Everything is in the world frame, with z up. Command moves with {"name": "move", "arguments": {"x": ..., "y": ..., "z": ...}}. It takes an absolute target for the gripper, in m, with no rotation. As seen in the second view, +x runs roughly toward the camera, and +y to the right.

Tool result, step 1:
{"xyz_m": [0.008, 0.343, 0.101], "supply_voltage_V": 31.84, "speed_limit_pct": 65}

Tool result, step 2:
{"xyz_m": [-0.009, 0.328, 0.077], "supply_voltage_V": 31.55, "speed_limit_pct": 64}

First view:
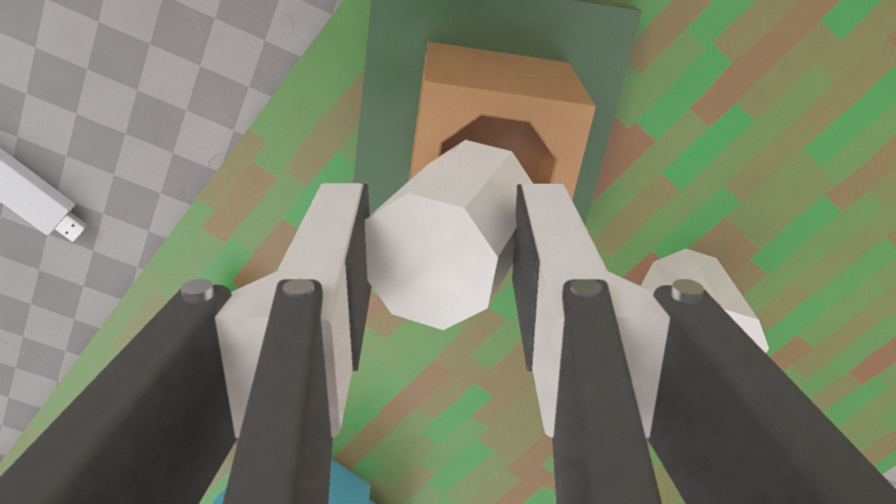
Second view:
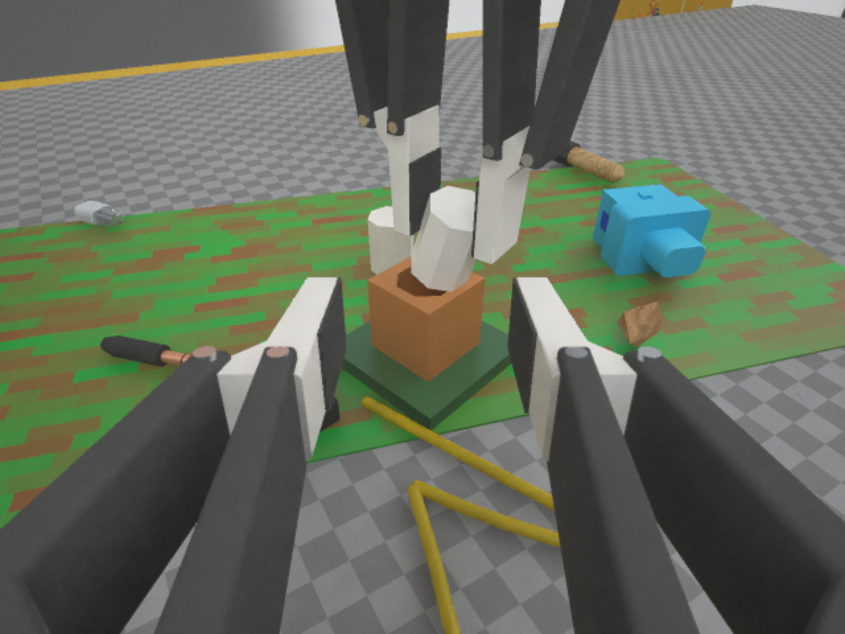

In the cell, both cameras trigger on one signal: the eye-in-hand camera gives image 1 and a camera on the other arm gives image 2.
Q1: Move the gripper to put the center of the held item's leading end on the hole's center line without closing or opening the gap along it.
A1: {"name": "move", "arguments": {"x": -0.008, "y": 0.322, "z": 0.077}}
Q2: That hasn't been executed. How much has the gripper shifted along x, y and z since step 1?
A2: [-0.017, -0.015, -0.024]
